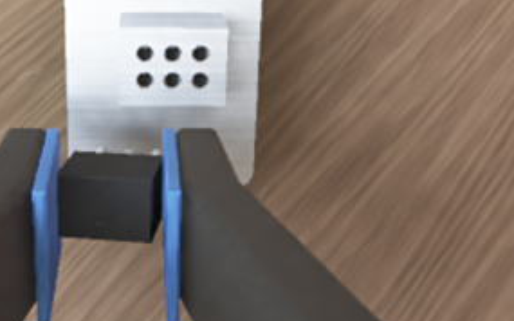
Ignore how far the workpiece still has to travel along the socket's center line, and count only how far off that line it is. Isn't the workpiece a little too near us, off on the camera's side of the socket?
No

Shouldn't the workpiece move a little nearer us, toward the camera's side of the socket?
Yes

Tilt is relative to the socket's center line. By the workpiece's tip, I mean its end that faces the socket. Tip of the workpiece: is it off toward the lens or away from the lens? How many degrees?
Away from the lens, 4°

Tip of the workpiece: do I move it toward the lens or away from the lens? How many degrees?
Toward the lens, 4°

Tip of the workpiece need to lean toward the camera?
Yes

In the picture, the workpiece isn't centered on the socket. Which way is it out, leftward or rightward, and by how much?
Leftward, 8.7 mm

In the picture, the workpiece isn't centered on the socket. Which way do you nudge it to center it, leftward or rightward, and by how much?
Rightward, 8.7 mm

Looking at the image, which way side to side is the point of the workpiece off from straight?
Right

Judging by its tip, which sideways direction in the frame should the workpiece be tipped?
Left

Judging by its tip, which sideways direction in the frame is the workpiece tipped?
Right
